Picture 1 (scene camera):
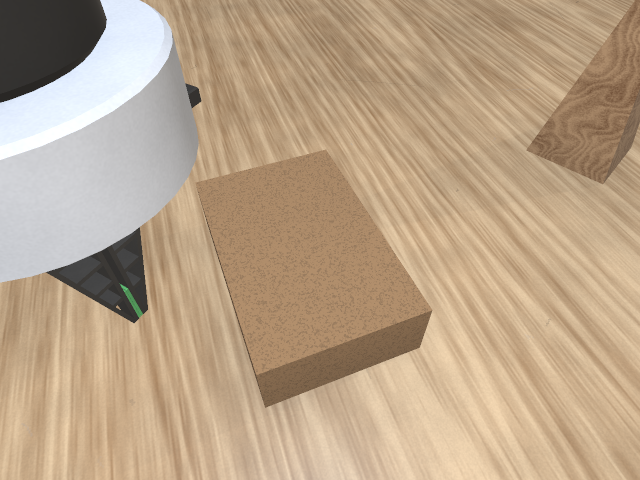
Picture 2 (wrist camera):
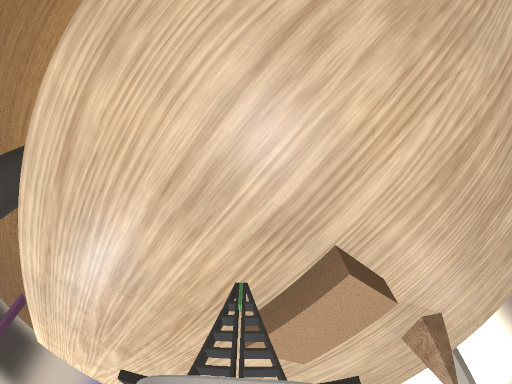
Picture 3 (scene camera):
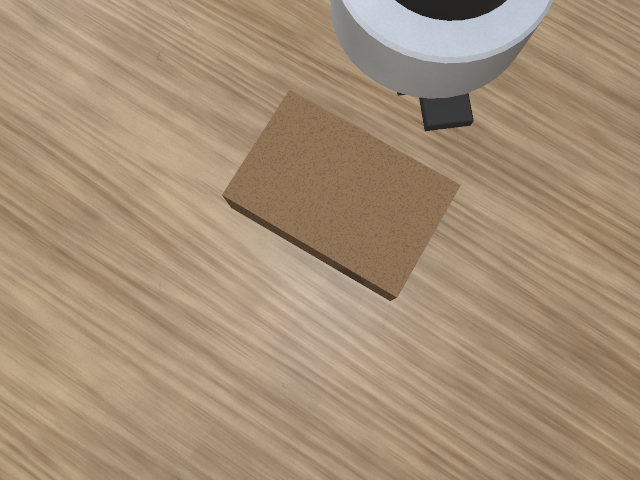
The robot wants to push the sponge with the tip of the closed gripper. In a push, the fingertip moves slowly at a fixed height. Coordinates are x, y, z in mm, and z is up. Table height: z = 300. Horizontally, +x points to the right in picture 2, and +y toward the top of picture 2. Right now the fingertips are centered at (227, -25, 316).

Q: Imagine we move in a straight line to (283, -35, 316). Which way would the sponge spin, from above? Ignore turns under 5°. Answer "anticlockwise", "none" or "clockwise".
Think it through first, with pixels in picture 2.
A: The push goes from (241, 286) to (322, 292).
In picture 2, it goes mostly right.
The center of mass is at (318, 317).
The push's line passes above the center of mass.
Pushing right, above the center of mass, turns it clockwise.
Answer: clockwise
